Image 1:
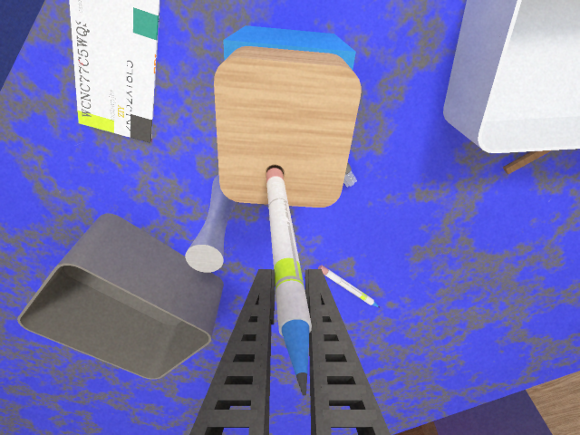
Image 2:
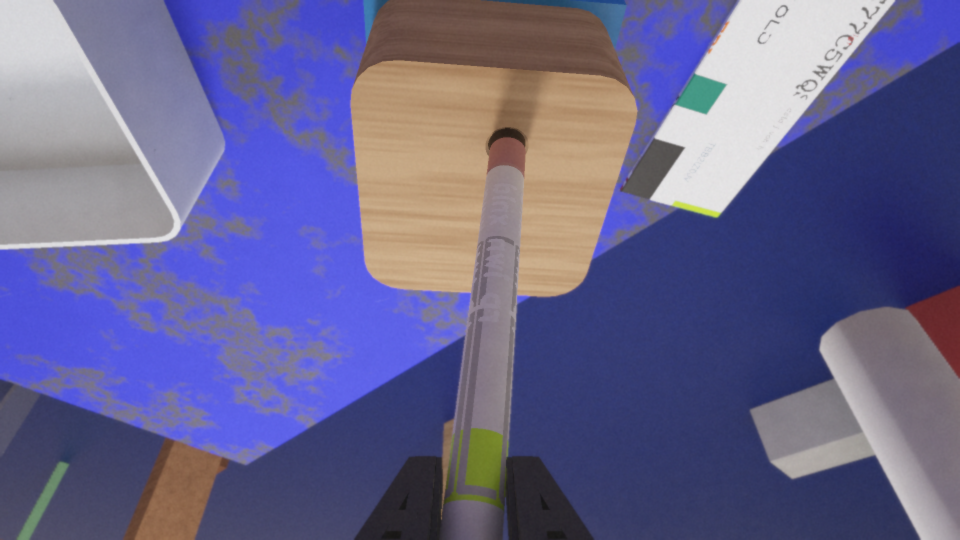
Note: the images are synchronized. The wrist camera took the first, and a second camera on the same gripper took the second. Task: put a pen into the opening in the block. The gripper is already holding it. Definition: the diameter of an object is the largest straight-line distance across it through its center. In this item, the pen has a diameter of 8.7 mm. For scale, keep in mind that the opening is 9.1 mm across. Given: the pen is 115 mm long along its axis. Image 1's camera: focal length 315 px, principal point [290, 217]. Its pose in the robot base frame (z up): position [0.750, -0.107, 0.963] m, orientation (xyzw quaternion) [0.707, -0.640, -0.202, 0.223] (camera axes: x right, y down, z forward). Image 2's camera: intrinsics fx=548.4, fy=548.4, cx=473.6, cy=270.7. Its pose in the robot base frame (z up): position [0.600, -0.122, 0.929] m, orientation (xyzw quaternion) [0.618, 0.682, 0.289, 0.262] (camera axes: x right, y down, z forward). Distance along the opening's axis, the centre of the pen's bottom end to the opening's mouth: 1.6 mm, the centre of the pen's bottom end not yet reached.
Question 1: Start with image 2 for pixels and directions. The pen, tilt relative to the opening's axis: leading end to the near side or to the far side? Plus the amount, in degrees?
2° to the near side
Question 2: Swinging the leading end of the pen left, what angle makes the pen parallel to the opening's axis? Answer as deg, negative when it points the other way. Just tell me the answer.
6
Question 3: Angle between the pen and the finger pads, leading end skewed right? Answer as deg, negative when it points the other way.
6
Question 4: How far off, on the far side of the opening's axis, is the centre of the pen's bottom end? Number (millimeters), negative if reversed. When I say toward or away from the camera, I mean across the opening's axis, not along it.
0
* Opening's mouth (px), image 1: [274, 173]
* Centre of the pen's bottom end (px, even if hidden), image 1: [274, 174]
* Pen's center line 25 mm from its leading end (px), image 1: [277, 197]
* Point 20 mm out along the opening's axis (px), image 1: [273, 192]
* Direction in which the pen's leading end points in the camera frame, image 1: [-0.10, -0.53, 0.84]
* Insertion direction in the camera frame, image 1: [0.00, -0.57, 0.82]
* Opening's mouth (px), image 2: [506, 146]
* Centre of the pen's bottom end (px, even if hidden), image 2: [507, 150]
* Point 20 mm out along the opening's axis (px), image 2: [510, 197]
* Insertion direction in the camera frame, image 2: [0.00, -0.72, 0.70]
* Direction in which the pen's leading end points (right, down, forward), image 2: [0.10, -0.75, 0.65]
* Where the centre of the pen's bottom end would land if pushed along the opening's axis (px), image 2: [507, 146]
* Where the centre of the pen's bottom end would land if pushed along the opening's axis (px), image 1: [274, 173]
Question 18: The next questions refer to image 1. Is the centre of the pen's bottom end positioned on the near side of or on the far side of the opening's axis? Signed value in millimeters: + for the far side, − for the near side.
0
